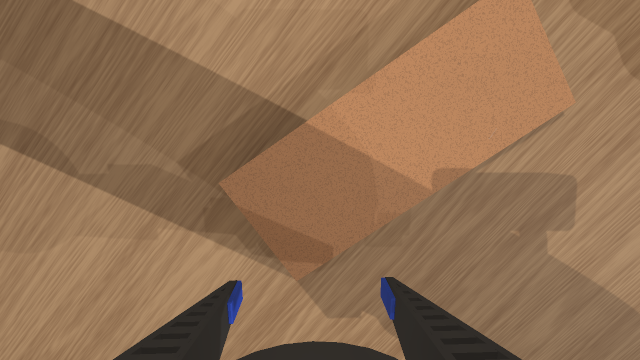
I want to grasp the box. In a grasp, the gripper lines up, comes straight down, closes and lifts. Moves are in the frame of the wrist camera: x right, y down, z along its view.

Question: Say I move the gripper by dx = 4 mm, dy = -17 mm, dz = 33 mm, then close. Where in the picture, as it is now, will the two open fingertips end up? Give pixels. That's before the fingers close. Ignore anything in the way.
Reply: [263, 241] and [374, 239]

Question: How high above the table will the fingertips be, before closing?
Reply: 7 mm

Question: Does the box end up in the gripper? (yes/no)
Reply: no

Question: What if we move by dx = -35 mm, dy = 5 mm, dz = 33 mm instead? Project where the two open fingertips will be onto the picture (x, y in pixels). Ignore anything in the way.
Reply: [203, 275] and [315, 272]
